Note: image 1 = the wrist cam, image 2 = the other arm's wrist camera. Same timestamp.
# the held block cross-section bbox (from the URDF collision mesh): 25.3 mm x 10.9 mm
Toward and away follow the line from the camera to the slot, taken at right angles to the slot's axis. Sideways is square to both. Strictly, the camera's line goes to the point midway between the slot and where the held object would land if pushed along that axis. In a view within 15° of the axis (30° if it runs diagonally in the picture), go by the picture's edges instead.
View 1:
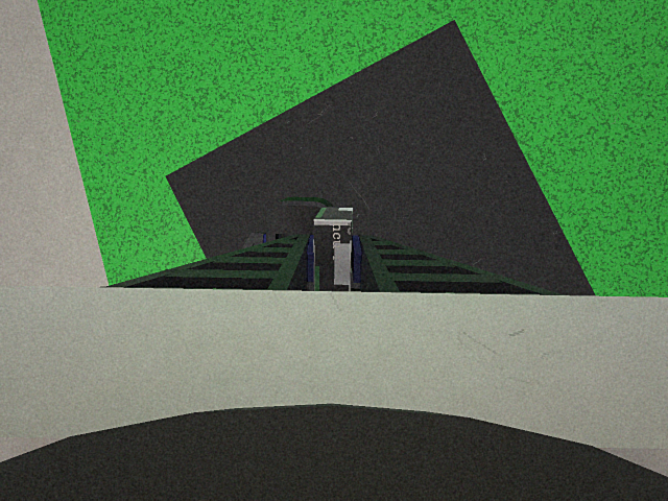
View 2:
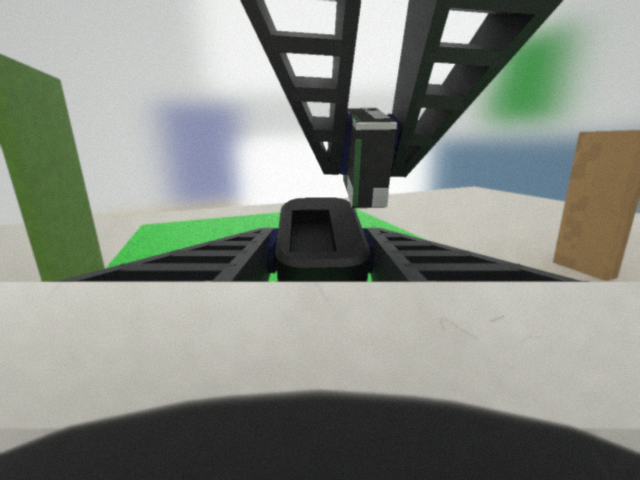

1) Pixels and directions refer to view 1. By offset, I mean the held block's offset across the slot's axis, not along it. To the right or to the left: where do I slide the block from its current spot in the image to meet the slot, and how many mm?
To the left, 12.0 mm

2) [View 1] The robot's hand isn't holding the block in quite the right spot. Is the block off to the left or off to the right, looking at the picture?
It's off to the right.

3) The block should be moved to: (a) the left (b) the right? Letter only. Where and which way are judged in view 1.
a

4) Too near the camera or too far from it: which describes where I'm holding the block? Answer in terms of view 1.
Too near the camera.
